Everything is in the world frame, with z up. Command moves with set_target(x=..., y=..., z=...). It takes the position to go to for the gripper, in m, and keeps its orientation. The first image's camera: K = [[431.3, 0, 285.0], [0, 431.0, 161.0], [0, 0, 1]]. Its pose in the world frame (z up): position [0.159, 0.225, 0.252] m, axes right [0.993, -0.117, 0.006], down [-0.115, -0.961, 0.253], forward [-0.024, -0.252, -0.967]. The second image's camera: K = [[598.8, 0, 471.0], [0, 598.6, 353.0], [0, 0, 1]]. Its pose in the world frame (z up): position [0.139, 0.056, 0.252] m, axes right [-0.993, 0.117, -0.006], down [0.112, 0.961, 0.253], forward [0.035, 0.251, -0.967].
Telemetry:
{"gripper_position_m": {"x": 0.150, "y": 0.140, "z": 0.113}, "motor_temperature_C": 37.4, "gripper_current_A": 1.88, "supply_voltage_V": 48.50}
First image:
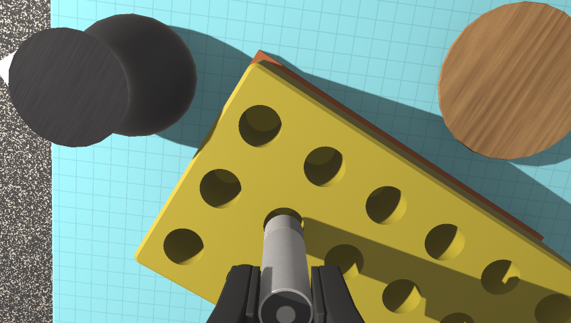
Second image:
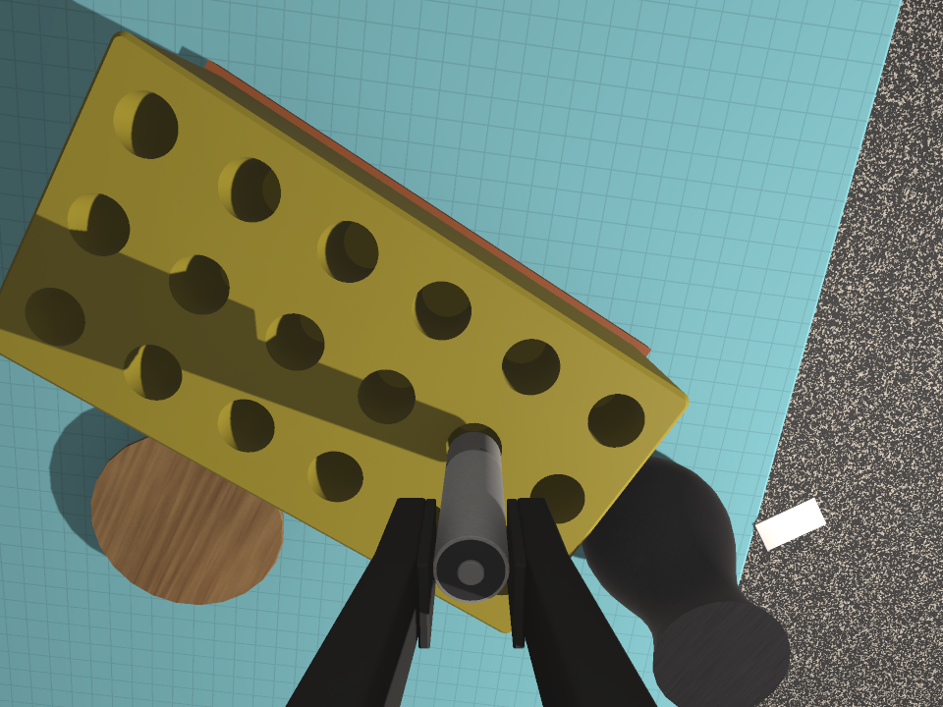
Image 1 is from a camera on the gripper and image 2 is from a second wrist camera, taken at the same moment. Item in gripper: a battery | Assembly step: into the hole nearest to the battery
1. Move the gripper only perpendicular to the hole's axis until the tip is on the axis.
set_target(x=0.150, y=0.140, z=0.113)

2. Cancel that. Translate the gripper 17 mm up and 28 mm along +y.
set_target(x=0.150, y=0.168, z=0.130)
